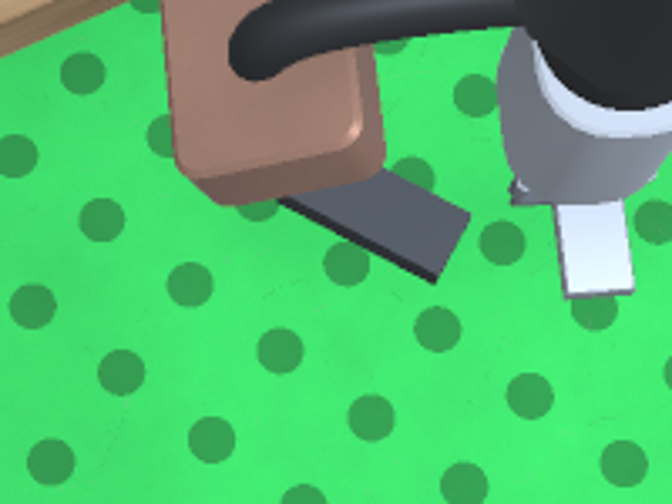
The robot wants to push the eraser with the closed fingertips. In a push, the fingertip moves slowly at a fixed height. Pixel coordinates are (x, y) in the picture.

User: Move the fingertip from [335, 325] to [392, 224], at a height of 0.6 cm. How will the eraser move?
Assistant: It slides, and turns counterclockwise by about 25° (seen from above).
